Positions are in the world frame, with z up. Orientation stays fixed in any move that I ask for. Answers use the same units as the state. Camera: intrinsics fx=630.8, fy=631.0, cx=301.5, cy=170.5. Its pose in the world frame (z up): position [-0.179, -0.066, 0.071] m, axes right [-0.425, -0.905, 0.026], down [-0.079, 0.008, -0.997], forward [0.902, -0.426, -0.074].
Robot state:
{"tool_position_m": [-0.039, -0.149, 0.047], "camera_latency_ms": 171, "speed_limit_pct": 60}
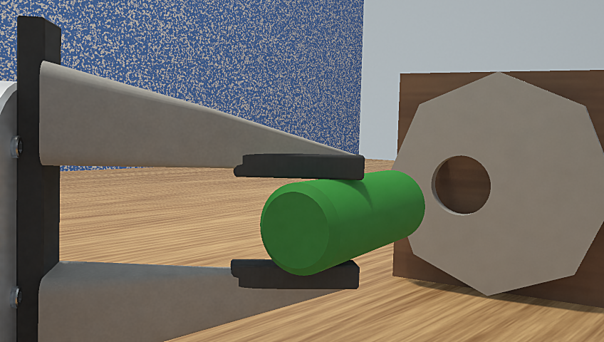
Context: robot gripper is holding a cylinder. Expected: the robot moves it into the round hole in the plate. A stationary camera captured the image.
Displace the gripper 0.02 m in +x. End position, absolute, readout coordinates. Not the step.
[-0.019, -0.149, 0.047]

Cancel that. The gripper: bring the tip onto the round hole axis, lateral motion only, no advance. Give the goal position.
[-0.038, -0.148, 0.047]
